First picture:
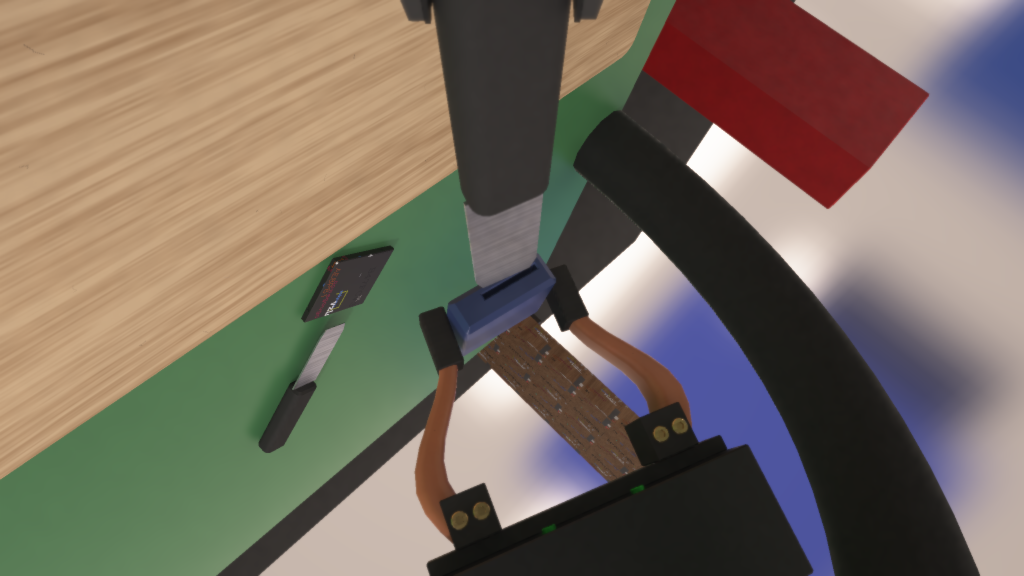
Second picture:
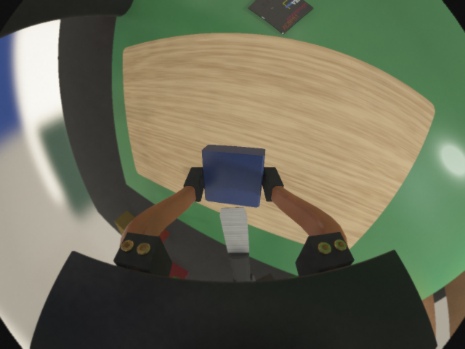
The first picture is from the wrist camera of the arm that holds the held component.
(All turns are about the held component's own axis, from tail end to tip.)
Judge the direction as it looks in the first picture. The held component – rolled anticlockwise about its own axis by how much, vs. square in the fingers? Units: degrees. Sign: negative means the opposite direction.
24.7
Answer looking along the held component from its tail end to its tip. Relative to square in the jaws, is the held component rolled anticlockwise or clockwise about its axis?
Anticlockwise
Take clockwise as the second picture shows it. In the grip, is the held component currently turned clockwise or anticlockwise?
Clockwise
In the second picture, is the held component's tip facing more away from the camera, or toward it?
Toward
